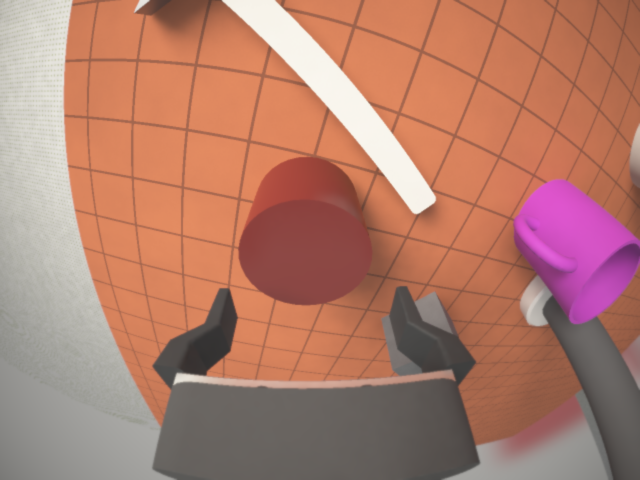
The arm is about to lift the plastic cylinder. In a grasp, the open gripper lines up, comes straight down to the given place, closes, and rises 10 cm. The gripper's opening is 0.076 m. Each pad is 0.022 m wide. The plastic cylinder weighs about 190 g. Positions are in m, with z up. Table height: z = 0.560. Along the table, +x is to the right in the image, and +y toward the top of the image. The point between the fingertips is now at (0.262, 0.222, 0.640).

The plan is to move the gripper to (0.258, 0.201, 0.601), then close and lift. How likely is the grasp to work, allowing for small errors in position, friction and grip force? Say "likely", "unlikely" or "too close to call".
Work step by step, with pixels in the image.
Open fingertips: (245, 281) and (367, 280)
Their height above the table: 0.041 m
Way in: clear.
The fingers overlap it by 0.017 m from their tips.
They meet a corner or a slope.
That's too steep for friction to hold.
Answer: unlikely

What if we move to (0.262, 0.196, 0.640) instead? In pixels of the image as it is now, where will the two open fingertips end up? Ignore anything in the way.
(244, 336) and (384, 335)

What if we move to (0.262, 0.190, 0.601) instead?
(255, 294) and (372, 292)

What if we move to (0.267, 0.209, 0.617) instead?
(255, 290) and (388, 288)

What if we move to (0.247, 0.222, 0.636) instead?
(207, 297) and (361, 297)

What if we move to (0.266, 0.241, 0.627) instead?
(240, 256) and (401, 255)

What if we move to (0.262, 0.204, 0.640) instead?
(241, 327) and (386, 325)

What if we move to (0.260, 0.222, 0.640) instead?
(228, 304) and (387, 302)
